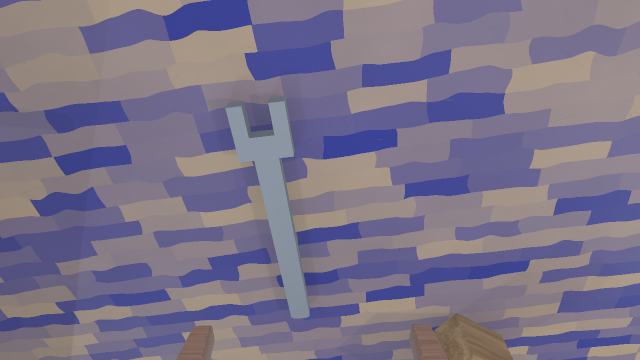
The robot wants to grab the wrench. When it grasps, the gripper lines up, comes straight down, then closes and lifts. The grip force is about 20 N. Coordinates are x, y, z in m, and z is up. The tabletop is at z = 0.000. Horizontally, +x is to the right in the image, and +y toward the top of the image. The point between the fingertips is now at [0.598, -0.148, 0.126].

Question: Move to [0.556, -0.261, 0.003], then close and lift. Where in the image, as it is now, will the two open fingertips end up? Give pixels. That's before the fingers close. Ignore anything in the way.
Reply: [216, 287] and [301, 286]

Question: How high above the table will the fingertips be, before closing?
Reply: 0.003 m

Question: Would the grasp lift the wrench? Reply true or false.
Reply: false

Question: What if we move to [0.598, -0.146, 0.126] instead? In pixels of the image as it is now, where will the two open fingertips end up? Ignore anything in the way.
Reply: [212, 328] and [411, 326]

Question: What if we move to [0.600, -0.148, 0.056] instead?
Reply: [249, 208] and [382, 208]
